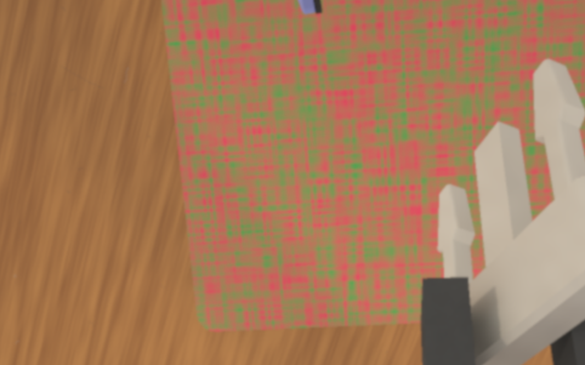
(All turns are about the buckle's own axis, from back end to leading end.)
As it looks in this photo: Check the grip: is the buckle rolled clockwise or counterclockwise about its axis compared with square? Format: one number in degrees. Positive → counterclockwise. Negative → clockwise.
-27

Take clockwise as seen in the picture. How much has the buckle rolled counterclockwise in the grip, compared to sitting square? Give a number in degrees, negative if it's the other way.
-27
